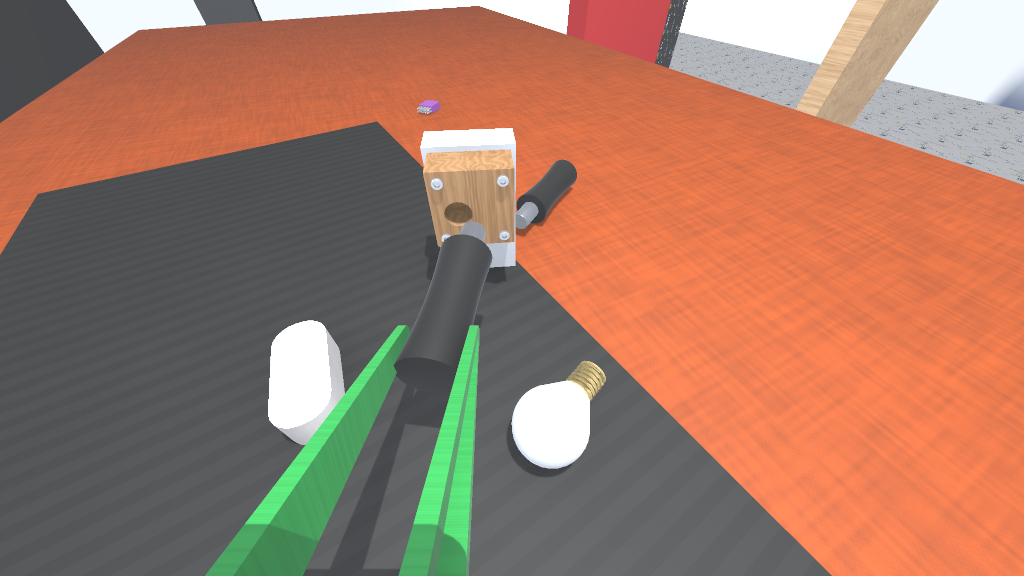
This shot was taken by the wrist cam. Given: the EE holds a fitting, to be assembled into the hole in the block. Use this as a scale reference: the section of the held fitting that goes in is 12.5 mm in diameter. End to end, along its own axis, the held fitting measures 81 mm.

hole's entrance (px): [458, 214]
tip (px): [473, 231]
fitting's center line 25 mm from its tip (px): [463, 265]
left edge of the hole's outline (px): [444, 213]
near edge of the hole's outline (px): [458, 202]
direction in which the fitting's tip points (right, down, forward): [0.11, -0.73, 0.68]
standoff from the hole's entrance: 7.7 mm
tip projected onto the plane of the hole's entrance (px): [473, 222]
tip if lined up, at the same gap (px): [458, 223]
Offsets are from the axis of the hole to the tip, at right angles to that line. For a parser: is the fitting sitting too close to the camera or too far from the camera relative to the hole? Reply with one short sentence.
It is too far from the camera.
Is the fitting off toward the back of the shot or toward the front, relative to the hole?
Toward the back
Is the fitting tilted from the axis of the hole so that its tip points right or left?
right
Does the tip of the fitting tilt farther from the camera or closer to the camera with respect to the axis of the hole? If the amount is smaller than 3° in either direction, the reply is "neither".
neither
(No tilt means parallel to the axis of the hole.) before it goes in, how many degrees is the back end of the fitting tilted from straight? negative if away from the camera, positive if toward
-2°
